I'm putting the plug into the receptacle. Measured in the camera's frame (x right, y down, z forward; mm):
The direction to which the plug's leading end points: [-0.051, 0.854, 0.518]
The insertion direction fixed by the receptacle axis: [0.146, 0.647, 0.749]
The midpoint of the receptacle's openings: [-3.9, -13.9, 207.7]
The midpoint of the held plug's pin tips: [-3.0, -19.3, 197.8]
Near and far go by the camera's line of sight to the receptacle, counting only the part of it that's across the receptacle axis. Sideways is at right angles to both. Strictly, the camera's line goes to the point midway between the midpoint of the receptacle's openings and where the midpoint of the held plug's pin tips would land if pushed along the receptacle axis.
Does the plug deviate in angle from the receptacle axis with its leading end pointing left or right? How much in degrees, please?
Left, 13.7 degrees

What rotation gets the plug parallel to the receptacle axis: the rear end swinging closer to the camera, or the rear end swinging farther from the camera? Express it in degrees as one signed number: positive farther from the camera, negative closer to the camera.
-16.3

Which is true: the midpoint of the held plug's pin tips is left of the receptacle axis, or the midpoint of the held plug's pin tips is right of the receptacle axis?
Right

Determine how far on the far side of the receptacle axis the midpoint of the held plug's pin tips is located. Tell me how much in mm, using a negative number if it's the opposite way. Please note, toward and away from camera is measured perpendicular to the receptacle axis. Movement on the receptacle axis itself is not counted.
-2.8
